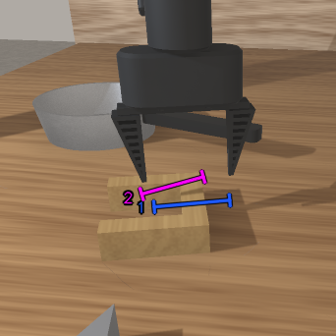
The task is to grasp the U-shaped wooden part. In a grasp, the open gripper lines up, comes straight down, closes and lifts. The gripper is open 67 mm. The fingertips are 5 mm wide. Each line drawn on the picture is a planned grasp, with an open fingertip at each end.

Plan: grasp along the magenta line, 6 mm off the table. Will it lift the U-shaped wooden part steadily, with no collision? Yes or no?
No
